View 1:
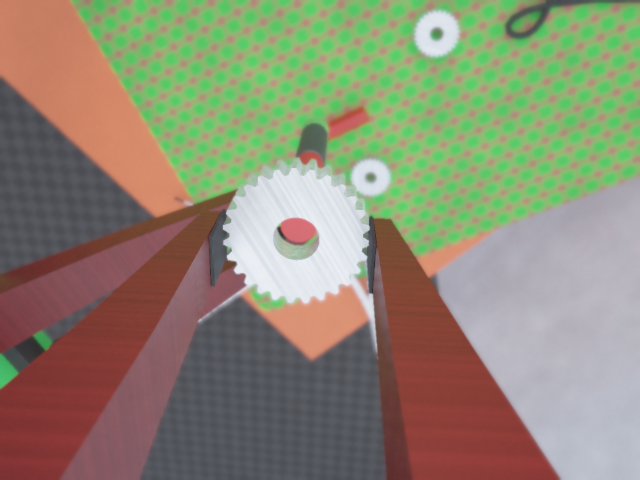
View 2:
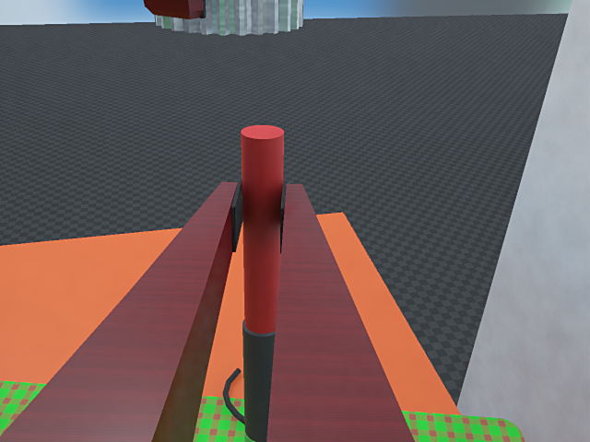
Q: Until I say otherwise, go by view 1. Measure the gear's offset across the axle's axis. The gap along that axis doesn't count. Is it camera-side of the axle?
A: Yes.
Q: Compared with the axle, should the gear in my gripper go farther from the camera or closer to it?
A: It should go farther from the camera.
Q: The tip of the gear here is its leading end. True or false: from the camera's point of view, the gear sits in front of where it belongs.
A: True
